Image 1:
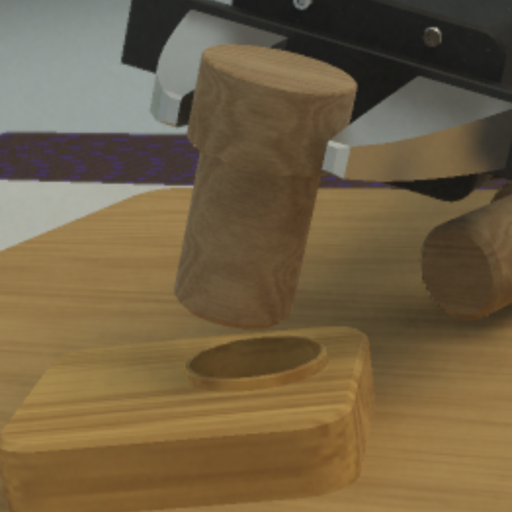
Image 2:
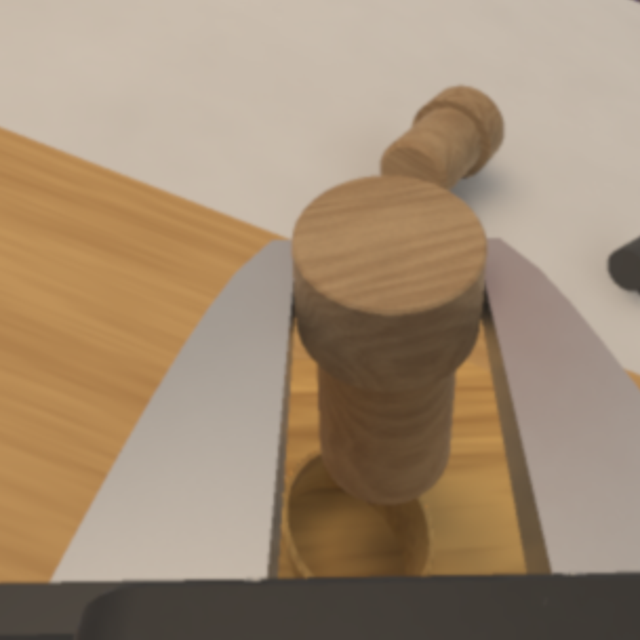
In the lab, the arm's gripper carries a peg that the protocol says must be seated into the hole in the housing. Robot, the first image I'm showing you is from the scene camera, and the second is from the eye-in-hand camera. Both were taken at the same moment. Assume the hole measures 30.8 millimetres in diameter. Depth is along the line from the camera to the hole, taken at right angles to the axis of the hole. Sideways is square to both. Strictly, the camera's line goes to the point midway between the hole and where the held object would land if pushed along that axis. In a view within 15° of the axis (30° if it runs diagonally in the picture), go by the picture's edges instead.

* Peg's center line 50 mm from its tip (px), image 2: (388, 263)
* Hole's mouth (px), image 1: (255, 356)
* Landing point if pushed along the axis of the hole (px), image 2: (363, 486)
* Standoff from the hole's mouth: 14 mm
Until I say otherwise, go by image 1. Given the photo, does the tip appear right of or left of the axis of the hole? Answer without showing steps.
Left
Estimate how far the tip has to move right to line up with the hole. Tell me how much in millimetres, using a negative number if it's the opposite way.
4
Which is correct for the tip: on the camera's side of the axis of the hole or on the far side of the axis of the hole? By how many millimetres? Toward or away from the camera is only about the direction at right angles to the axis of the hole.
Camera's side, 6 mm
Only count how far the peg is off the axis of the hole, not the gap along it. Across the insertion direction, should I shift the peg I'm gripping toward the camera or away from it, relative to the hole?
I should shift it away from the camera.
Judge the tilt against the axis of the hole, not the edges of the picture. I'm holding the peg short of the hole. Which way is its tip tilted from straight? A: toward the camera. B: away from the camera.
B
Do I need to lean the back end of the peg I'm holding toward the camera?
No.
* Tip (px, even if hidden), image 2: (384, 445)
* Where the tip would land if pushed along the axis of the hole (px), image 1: (239, 366)
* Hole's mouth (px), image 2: (359, 519)
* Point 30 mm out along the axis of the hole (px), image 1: (238, 230)
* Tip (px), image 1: (231, 308)
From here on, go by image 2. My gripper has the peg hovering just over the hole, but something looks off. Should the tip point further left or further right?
Further left.
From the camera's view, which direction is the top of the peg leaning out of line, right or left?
Left
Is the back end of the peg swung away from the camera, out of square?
No
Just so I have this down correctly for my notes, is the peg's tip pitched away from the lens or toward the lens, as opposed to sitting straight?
Away
